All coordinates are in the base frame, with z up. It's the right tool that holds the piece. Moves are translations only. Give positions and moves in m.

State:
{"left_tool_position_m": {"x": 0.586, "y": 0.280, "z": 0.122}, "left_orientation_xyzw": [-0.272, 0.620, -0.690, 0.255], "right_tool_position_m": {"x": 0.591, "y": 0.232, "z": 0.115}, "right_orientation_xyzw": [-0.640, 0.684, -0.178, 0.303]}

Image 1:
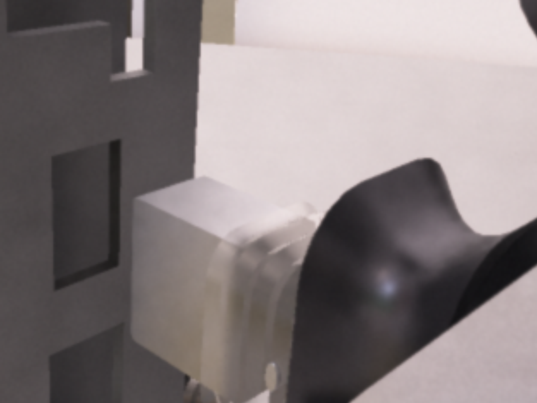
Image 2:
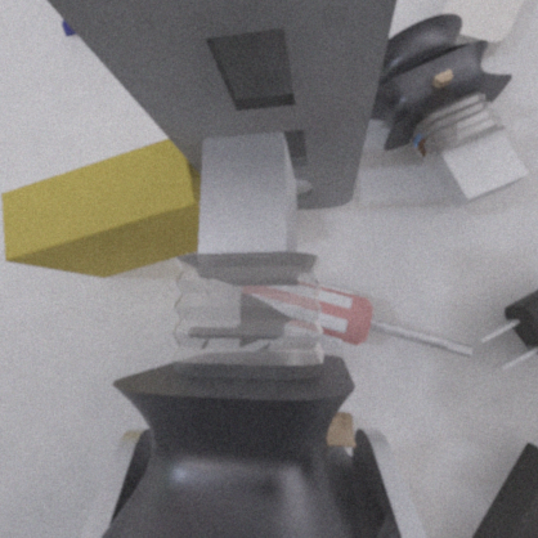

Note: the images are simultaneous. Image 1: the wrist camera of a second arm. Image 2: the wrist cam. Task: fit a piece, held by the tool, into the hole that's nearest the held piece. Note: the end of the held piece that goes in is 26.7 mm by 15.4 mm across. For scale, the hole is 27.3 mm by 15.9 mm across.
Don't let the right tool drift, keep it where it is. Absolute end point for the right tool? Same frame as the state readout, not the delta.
{"x": 0.591, "y": 0.232, "z": 0.115}
